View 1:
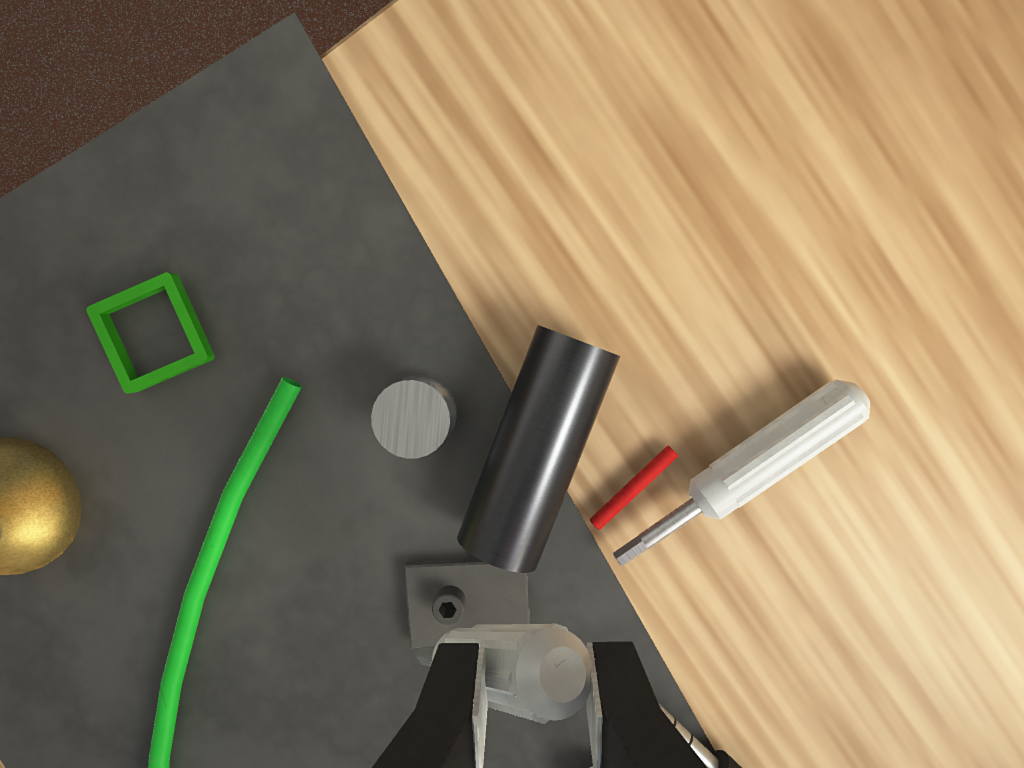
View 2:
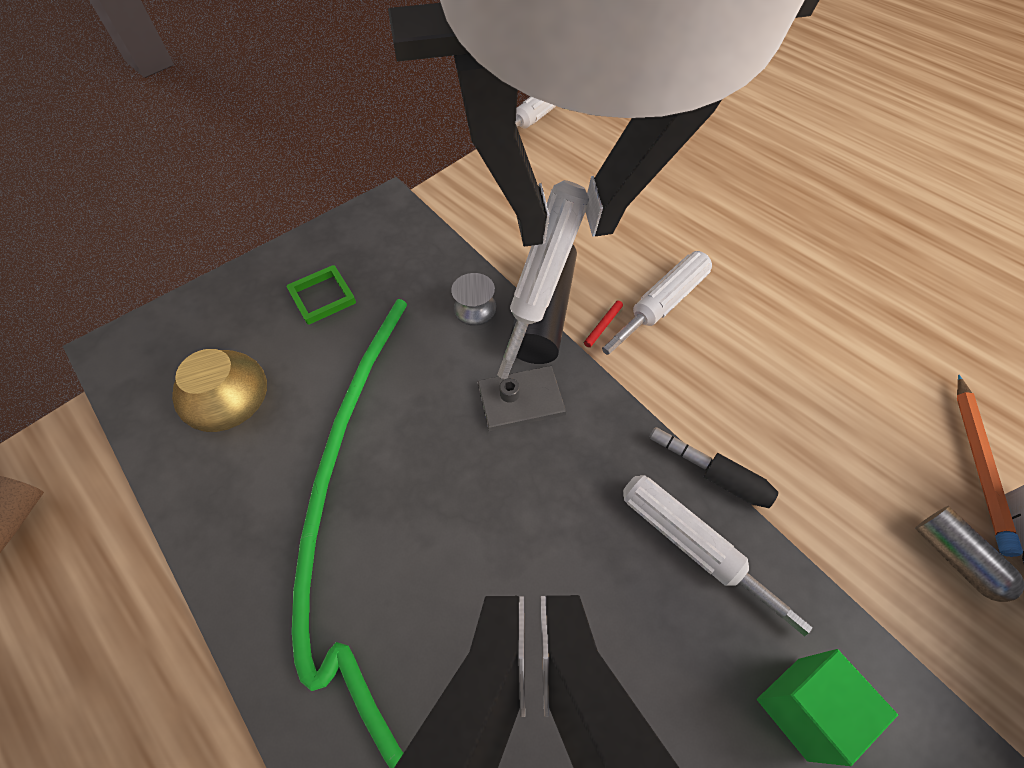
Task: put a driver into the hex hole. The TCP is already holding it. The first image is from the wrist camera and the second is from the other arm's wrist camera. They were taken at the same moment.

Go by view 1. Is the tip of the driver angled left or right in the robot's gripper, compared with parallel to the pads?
left
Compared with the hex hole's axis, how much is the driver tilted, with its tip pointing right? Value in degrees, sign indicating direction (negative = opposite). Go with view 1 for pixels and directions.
-15
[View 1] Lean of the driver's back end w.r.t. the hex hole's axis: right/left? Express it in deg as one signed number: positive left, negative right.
-15
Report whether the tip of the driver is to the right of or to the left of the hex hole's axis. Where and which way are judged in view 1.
left
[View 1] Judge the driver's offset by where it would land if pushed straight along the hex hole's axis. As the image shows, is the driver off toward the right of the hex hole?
No
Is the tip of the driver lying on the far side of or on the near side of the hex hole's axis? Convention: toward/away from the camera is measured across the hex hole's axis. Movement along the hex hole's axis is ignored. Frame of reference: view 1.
far side
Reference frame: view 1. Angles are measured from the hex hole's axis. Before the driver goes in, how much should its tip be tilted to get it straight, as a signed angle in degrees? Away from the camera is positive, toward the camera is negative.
-31°
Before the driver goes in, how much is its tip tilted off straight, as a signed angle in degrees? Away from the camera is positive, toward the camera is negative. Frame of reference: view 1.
+31°
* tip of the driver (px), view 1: (425, 655)
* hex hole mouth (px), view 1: (447, 610)
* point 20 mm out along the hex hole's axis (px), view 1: (438, 640)
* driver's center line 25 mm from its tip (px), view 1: (451, 658)
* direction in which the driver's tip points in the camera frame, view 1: [-0.37, 0.31, 0.88]
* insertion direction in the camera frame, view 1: [0.03, -0.10, 0.99]
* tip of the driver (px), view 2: (502, 376)
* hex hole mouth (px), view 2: (509, 386)
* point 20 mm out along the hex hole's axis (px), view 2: (508, 363)
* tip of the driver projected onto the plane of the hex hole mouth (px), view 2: (503, 396)
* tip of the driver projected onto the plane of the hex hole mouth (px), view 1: (435, 626)
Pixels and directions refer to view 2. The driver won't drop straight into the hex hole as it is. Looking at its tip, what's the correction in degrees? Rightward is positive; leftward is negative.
+20°
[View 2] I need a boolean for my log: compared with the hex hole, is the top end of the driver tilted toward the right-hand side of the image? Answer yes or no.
yes
